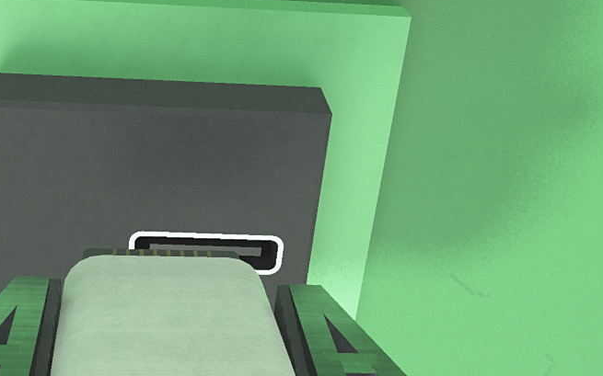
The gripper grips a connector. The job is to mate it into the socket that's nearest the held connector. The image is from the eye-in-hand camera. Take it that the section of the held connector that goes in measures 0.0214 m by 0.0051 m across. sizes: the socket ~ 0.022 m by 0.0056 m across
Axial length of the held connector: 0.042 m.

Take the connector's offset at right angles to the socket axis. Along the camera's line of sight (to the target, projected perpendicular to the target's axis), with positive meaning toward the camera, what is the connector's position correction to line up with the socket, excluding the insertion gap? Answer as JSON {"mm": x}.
{"mm": -6.1}
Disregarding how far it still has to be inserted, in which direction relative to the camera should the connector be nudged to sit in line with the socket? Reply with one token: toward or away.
away
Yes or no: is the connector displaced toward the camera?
Yes
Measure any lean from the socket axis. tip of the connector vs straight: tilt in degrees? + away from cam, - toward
+11°
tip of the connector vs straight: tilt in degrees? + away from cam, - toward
+11°
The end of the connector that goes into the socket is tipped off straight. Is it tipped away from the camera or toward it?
away
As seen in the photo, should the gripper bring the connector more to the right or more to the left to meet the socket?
It should bring it more to the right.
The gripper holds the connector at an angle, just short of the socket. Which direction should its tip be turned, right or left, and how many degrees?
Right, 3 degrees
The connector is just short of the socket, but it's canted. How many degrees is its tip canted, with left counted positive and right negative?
+3°
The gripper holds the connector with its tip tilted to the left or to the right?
The tip is tilted to the left.
